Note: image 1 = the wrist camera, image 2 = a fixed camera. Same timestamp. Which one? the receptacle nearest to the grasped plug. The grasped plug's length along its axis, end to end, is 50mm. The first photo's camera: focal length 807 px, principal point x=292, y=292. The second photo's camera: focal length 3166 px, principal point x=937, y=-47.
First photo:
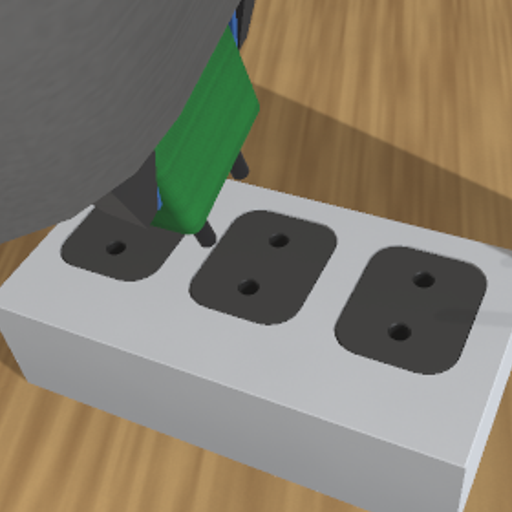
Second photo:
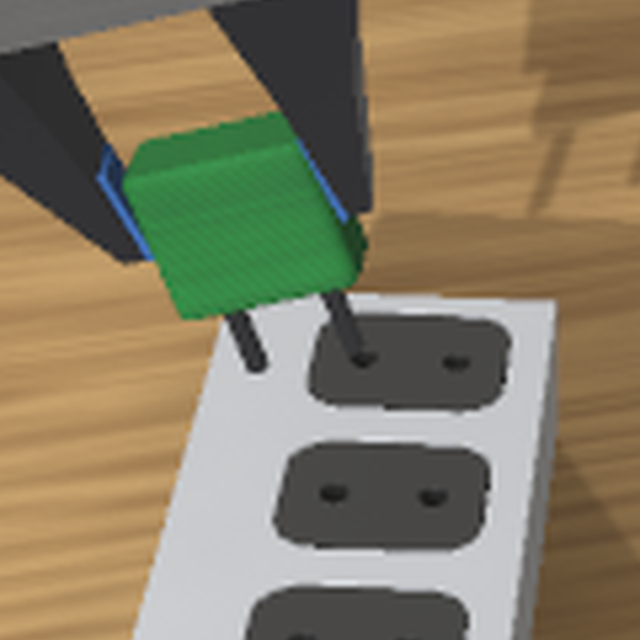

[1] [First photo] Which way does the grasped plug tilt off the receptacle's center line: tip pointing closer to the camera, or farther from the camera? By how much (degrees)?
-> 14° farther
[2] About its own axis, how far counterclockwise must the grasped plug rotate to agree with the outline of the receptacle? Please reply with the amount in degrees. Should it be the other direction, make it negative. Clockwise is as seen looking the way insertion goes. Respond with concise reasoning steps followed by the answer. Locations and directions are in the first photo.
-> Across its tip, its midline runs from x=204, y=248 to x=244, y=166
Matched to the receptacle, that would run from x=204, y=248 to x=244, y=166
So it's rolled about 0°
Answer: 0
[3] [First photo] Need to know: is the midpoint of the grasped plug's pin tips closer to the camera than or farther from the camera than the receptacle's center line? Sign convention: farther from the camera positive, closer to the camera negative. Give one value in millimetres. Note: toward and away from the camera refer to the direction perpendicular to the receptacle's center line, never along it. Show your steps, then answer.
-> The first photo: tip at x=225, y=206, receptacle at x=264, y=262
The second photo: tip at x=307, y=358, receptacle at x=383, y=494
Let g be the gap along the axis, d the offset away from the first photo's camera, and s the offset to the right in the first photo
s ≈ -7.6 mm
In the first photo it looks 14.3 mm out along the axis: 0.7 g + 0.71 d + 0.02 s = 14.3
In the second photo it looks -13.7 mm across the axis (right is positive): 0.91 d + 0.42 s = -13.7
Solving: g = 32.4 mm, d = -11.5 mm
Answer: -11.5
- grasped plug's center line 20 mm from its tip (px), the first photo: x=198, y=156
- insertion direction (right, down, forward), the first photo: [0.07, 0.67, 0.74]
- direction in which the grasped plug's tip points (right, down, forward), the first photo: [0.21, 0.43, 0.88]
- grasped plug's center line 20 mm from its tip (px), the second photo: x=271, y=274
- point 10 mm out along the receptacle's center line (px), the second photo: x=382, y=454
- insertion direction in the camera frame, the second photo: [-0.07, 0.86, 0.50]
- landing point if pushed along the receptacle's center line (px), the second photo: x=312, y=491
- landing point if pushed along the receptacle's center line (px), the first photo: x=241, y=298
